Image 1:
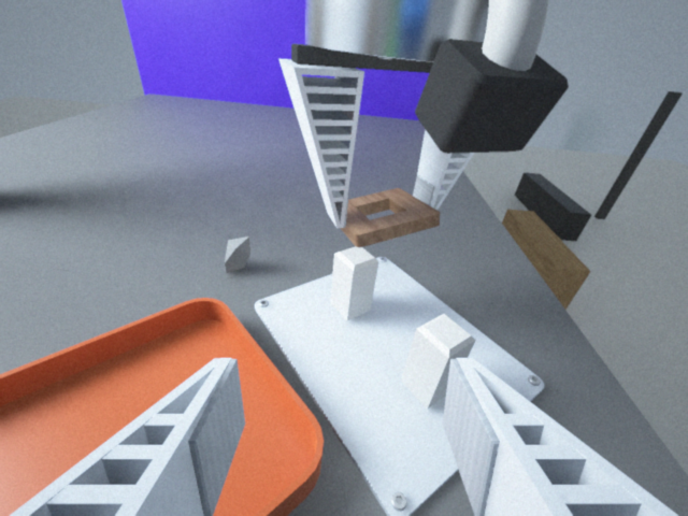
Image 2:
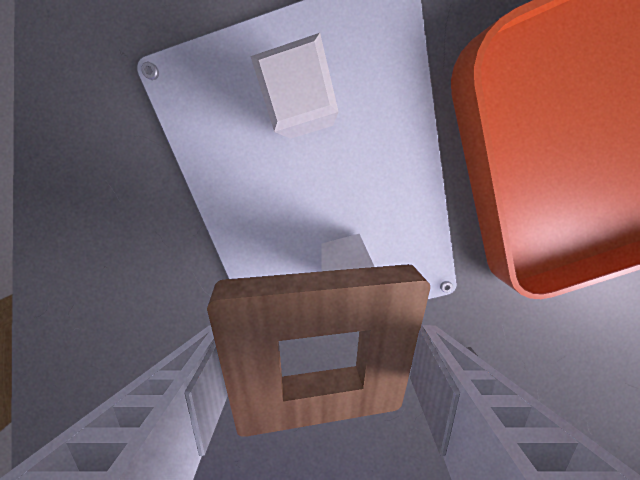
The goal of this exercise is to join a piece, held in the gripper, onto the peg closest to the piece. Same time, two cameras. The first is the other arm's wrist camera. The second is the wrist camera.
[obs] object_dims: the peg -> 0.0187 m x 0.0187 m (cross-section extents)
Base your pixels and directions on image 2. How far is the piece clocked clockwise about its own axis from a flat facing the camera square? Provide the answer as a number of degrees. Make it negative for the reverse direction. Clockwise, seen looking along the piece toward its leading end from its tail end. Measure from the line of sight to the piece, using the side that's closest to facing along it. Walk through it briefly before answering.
Across its leading end, its midline runs from [229, 355] to [402, 334]
Square to the camera, that would run from [232, 365] to [403, 324]
So it's rolled about 9° clockwise
Answer: 9

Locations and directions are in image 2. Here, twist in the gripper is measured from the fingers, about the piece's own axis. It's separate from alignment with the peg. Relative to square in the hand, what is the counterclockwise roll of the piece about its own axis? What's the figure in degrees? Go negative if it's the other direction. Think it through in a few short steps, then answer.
Across its leading end, its midline runs from [229, 355] to [402, 334]
Square in the fingers, that would run from [229, 356] to [402, 333]
So it's rolled about 1° clockwise
Answer: -1

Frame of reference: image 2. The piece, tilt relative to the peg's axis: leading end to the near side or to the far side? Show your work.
If it were straight, the piece would be seen about 40° from end-on
It's seen about 49° from end-on
Its tail end leans 49 - 40 = 9° to the far side, so its leading end points to the near side
Answer: near side

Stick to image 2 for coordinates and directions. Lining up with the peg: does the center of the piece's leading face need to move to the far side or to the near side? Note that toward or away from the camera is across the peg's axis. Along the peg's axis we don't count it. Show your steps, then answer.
Image 2: leading end at [319, 344], peg at [355, 300]
Image 1: leading end at [381, 220], peg at [357, 254]
Let g be the gap along the axis, d the offset away from image 2's camera, and s the offset to the right in image 2
s ≈ -11.7 mm
In image 2 it looks 9.1 mm out along the axis: 0.53 g + 0.84 d + 0.1 s = 9.1
In image 1 it looks 20.5 mm out along the axis: 0.83 g + 0.48 d - 0.29 s = 20.5
Solving: g = 21.3 mm, d = -1.2 mm
Answer: far side

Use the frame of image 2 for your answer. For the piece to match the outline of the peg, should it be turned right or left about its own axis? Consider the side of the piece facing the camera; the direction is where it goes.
left

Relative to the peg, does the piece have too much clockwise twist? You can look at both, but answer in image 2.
Yes.

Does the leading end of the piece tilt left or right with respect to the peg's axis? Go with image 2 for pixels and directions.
left

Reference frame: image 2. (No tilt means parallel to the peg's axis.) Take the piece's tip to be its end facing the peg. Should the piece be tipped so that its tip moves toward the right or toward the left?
Its tip should move toward the right.
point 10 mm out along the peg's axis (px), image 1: [358, 240]
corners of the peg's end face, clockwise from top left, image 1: [339, 251], [359, 245], [374, 257], [354, 265]
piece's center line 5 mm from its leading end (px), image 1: [380, 211]
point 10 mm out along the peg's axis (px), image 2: [358, 318]
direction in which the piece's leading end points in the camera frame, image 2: [-0.17, -0.45, 0.88]
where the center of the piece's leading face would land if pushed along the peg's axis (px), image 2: [320, 300]
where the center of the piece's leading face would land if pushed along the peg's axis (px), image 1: [375, 252]
